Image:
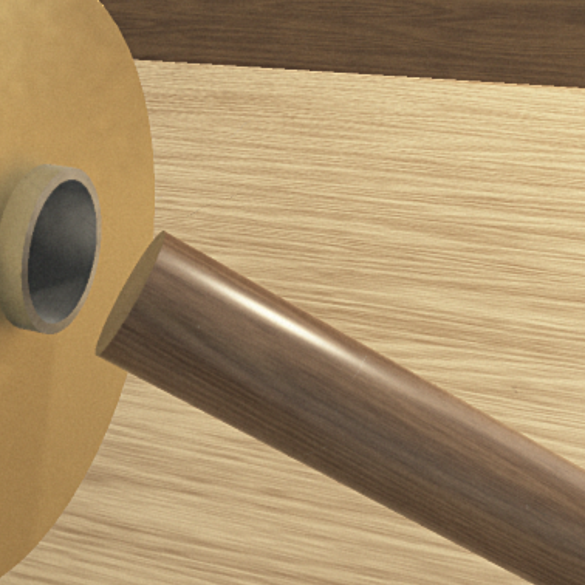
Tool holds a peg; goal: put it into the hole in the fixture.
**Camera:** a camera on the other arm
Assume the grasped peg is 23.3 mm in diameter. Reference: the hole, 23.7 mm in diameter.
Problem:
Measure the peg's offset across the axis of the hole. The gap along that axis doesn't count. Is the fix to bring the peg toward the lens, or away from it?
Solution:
Toward the lens, 4.5 mm.

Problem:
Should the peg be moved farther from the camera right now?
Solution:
No

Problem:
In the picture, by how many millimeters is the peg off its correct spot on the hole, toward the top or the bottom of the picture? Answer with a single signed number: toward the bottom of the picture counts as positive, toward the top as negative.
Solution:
+4.6 mm

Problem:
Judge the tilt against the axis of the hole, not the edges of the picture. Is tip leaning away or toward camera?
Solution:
toward

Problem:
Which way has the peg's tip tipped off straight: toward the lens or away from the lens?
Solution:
Toward the lens, by 29°.

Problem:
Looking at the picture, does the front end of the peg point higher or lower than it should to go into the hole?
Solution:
higher

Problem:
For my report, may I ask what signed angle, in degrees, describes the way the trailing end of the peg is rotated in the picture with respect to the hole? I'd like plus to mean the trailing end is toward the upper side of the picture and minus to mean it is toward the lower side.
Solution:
-18°

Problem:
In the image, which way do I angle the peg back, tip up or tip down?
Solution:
Tip down
